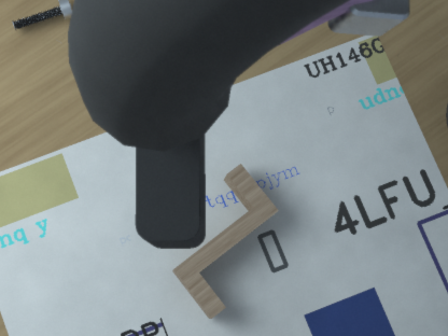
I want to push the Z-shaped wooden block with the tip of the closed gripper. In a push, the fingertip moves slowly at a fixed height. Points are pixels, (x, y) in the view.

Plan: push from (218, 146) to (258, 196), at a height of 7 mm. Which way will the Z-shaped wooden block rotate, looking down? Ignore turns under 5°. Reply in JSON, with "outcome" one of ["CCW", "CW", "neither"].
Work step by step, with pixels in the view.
In the view, it goes mostly down.
The center of mass is at (224, 241).
The push's line passes right of the center of mass.
Pushing down, right of the center of mass, turns it clockwise.
Answer: {"outcome": "CW"}
